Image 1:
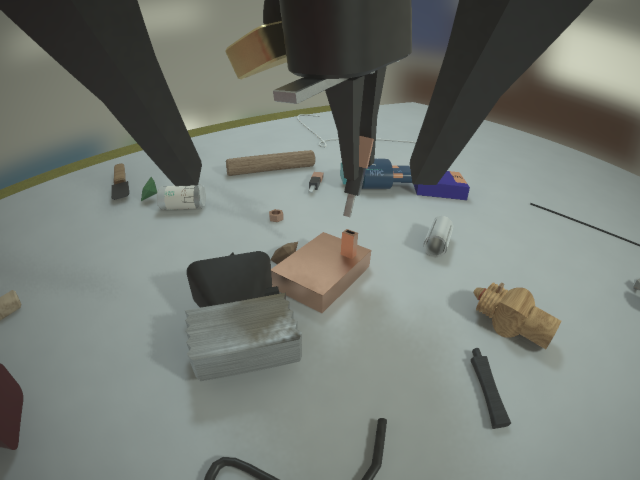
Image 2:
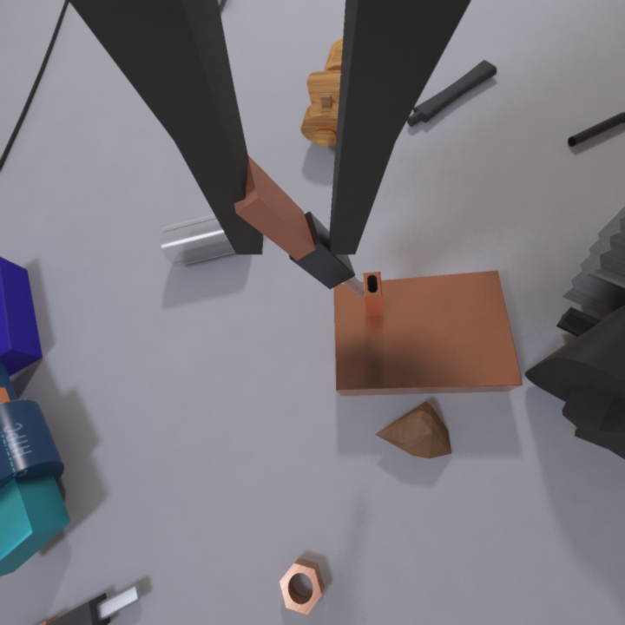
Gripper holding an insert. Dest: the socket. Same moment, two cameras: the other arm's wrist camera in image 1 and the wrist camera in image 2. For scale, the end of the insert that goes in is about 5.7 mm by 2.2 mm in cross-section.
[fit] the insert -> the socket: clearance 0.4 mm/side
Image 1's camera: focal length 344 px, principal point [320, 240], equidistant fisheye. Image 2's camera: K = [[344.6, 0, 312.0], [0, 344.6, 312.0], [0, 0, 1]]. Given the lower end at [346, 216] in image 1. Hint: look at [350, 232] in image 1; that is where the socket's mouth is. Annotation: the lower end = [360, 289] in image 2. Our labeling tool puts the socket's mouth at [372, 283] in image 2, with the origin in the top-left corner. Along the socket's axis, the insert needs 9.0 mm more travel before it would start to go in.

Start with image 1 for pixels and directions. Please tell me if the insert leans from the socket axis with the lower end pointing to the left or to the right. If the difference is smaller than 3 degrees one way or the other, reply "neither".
left

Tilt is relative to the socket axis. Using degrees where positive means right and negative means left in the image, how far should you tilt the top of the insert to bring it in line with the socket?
-9°

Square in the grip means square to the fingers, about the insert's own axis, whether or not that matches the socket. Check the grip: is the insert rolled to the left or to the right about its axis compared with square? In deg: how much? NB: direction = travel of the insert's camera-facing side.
right, 16 degrees

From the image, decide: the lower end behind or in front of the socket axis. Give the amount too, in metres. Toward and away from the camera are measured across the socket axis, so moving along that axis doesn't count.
behind, 0.0062 m

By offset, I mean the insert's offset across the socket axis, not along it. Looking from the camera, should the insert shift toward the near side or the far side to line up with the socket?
Near side

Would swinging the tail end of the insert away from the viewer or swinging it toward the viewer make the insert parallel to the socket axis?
toward

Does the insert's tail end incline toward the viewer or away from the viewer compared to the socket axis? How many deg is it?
away, 17 degrees

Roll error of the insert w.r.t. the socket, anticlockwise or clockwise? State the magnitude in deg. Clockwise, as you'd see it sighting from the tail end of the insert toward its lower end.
anticlockwise, 16 degrees
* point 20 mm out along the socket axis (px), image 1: [352, 206]
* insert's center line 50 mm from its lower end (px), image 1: [362, 146]
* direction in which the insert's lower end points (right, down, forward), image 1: [-0.20, 0.94, 0.26]
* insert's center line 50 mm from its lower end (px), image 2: [262, 201]
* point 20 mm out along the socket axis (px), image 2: [369, 254]
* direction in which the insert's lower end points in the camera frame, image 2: [0.51, 0.30, 0.81]
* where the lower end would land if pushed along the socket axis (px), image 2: [362, 299]
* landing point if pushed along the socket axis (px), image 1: [346, 227]
